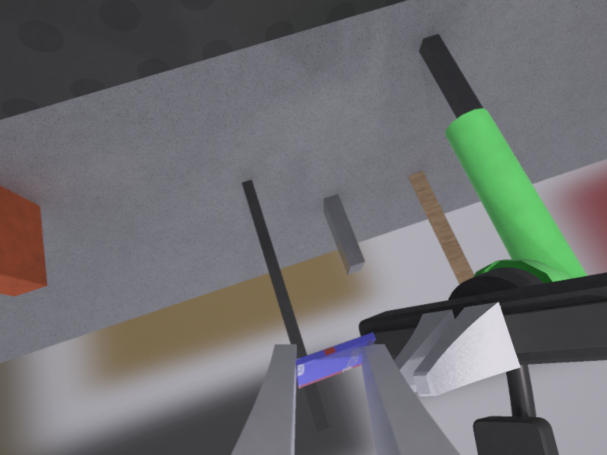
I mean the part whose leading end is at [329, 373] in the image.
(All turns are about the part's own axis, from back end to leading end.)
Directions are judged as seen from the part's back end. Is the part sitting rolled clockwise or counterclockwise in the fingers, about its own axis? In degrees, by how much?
counterclockwise, 19°

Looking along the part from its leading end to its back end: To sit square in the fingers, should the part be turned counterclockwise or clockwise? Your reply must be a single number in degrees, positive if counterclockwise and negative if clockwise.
19

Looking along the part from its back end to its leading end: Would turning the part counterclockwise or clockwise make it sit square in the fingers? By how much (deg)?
clockwise, 19°

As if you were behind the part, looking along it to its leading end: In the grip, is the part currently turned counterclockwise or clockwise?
counterclockwise
